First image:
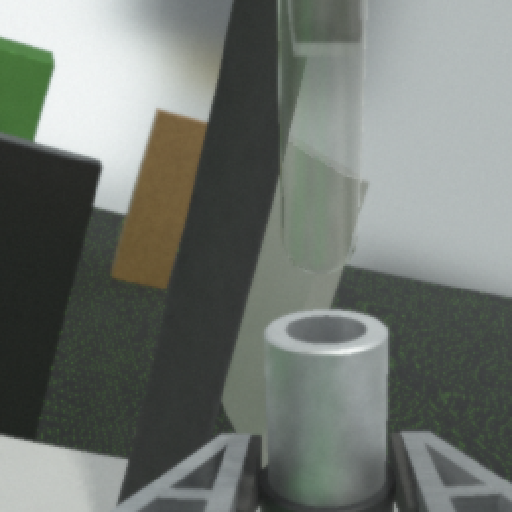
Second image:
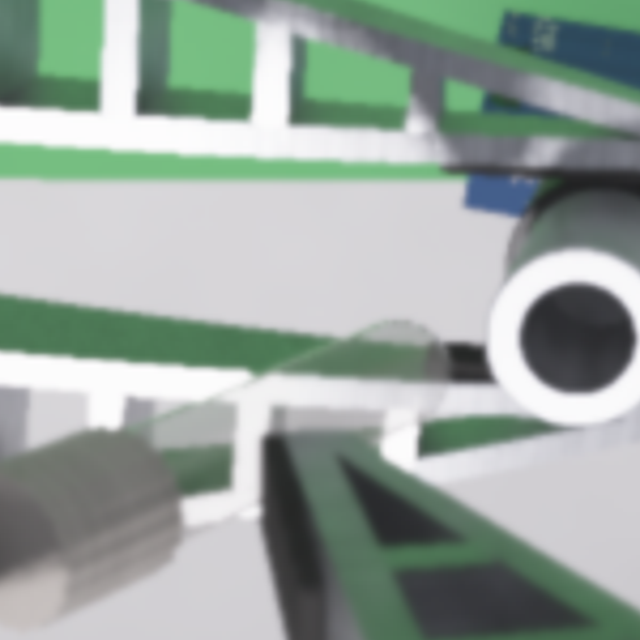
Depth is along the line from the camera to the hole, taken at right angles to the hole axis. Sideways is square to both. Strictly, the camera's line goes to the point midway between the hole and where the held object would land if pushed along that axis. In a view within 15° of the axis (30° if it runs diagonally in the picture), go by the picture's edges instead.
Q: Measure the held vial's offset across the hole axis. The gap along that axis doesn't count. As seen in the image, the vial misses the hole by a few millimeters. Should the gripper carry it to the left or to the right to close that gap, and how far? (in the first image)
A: To the right, 0.8 mm
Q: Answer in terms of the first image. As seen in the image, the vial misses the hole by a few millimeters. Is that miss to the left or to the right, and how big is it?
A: To the left, 0.8 mm
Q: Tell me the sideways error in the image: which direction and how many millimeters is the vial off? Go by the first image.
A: Left, 0.8 mm
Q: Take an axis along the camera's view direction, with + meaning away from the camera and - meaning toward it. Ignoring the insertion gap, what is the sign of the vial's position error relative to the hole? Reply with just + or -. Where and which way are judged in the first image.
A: -
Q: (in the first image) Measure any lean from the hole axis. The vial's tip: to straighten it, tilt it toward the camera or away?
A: Toward, by 21°.
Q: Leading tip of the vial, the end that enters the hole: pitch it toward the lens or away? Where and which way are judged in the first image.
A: Toward the lens
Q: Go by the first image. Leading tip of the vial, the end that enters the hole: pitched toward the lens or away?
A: Away
